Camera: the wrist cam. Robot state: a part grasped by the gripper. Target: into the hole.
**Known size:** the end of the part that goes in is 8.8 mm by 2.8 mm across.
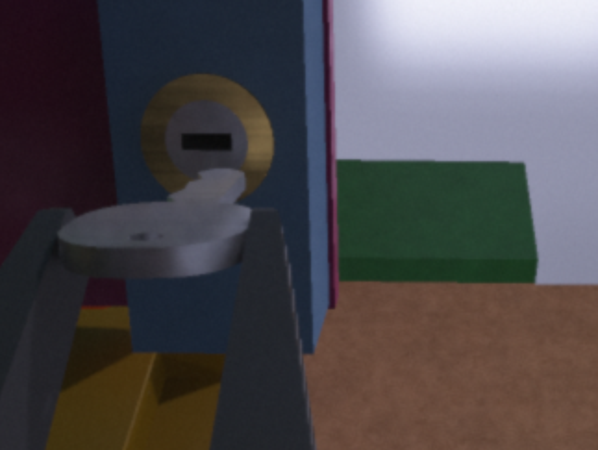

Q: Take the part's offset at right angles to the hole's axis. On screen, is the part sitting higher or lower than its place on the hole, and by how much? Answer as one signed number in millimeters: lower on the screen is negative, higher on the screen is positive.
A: -4.5 mm
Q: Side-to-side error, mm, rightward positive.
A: 4.4 mm
